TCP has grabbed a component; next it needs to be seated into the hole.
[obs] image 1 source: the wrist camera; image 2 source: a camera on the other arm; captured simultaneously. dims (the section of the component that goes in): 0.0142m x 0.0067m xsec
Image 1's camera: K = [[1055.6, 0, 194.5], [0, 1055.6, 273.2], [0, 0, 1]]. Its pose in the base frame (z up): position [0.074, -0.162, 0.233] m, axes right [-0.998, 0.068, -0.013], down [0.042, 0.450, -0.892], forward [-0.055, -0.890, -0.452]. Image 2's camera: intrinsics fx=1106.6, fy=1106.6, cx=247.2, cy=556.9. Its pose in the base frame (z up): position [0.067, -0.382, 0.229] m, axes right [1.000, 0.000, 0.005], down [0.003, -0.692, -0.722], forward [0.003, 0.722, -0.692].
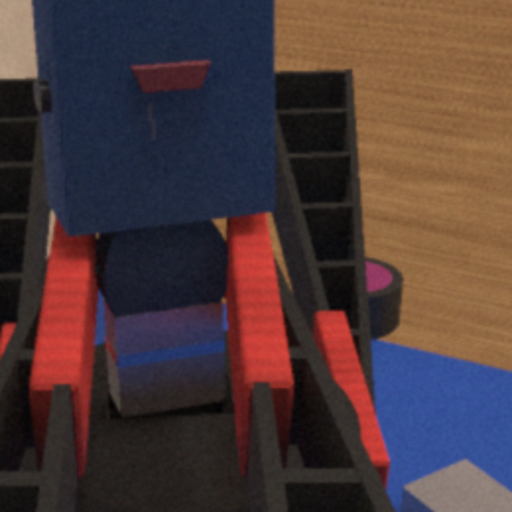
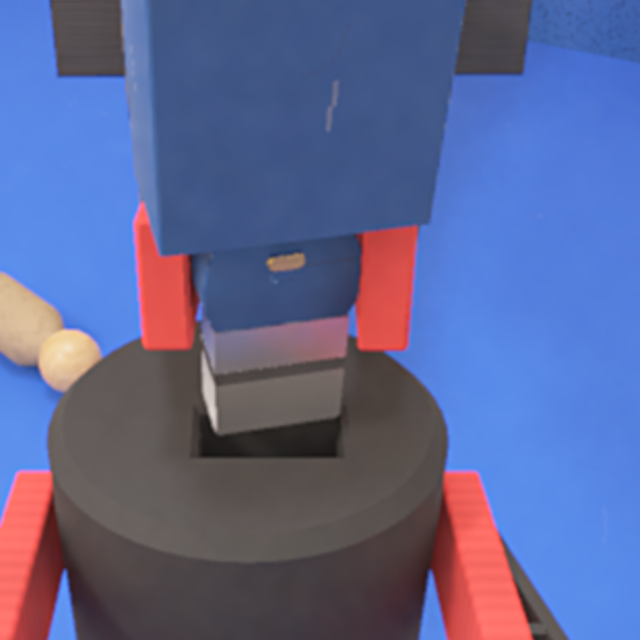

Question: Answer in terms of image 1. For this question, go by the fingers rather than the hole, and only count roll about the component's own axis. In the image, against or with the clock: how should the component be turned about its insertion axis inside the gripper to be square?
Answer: with the clock

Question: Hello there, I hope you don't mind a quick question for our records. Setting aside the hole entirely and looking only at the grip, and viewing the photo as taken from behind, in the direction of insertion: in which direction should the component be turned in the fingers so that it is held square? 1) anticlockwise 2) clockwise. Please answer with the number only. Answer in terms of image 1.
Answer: 2

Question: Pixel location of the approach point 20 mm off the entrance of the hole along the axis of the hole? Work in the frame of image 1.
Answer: x=163, y=264

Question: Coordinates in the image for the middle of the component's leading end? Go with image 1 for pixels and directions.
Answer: x=167, y=398

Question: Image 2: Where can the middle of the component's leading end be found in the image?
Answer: x=270, y=407

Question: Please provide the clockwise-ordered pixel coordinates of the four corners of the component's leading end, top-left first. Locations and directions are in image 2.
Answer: x=206, y=397, x=320, y=380, x=335, y=417, x=218, y=434

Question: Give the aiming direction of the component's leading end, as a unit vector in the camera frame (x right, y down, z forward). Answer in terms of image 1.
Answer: [0.03, 0.93, 0.36]

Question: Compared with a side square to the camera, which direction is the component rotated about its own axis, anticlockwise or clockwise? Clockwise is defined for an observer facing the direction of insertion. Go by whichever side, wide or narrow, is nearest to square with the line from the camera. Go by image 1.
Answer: Anticlockwise

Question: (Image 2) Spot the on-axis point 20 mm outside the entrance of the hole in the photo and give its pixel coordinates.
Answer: x=273, y=267

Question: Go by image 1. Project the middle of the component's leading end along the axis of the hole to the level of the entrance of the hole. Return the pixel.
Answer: x=167, y=406

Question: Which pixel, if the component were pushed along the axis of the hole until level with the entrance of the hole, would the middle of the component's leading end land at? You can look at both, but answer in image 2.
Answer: x=270, y=416

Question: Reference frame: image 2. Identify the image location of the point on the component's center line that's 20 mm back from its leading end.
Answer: x=276, y=256

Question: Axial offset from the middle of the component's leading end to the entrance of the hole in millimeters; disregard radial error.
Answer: 1.3 mm

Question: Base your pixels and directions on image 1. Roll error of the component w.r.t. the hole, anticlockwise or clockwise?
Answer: Anticlockwise

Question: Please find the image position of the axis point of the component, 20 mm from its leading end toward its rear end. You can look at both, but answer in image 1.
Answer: x=161, y=257

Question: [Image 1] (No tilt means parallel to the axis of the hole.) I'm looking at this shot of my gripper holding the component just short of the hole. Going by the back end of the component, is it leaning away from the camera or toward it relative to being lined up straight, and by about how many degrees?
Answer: Away from the camera, 7°

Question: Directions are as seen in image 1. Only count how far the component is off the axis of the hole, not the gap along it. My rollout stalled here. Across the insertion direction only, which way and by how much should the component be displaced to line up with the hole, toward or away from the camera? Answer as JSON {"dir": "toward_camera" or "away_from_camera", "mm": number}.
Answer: {"dir": "away_from_camera", "mm": 2.7}

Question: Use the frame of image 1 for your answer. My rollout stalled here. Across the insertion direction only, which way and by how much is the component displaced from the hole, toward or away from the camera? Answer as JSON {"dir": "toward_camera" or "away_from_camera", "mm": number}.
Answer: {"dir": "toward_camera", "mm": 2.7}

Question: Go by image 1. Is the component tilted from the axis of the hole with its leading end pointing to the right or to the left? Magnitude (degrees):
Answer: Right, 1°

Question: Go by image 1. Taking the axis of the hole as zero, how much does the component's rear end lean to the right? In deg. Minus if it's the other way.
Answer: -1

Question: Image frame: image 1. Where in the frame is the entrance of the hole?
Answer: x=166, y=394

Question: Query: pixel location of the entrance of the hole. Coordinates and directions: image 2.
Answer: x=270, y=430

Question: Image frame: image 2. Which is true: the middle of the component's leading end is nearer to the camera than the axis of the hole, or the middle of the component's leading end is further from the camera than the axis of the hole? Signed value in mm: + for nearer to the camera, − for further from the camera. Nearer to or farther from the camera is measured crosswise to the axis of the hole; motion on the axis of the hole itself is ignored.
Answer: -2.7

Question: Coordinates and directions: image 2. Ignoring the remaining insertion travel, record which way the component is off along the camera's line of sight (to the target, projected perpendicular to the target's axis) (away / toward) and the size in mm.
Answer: Away, 2.7 mm
